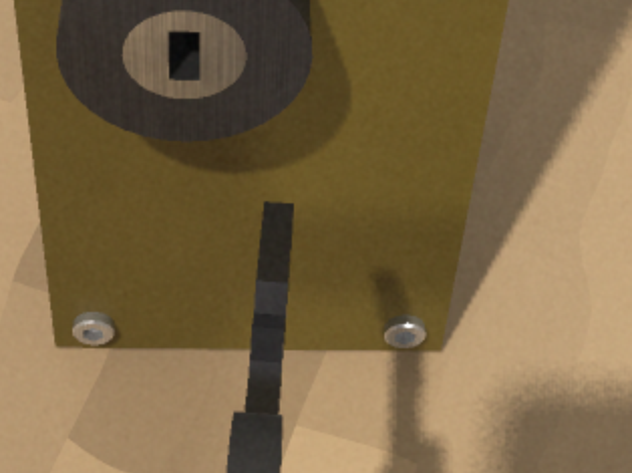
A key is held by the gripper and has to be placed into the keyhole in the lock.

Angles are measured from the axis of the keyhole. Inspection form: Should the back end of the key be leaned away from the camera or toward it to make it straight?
The back end should be leaned 6° toward the camera.
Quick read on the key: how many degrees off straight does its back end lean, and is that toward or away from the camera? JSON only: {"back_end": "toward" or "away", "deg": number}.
{"back_end": "away", "deg": 6}
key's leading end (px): (278, 208)
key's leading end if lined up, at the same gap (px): (178, 188)
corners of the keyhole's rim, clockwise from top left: (167, 31), (200, 31), (200, 79), (168, 79)
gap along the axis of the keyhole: 0.0170 m
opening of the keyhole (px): (184, 55)
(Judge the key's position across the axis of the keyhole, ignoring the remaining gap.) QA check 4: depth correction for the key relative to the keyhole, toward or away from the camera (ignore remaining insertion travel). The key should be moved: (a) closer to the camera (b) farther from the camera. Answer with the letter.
a
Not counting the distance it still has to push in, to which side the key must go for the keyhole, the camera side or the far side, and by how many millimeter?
To the camera side, 2.7 mm.
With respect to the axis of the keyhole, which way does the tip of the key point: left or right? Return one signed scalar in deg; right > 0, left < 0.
5
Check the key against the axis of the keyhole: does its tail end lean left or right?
left
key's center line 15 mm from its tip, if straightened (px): (282, 348)
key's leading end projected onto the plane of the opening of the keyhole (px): (275, 75)
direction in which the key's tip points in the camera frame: [0.09, -0.74, 0.66]
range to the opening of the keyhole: 14.3 cm
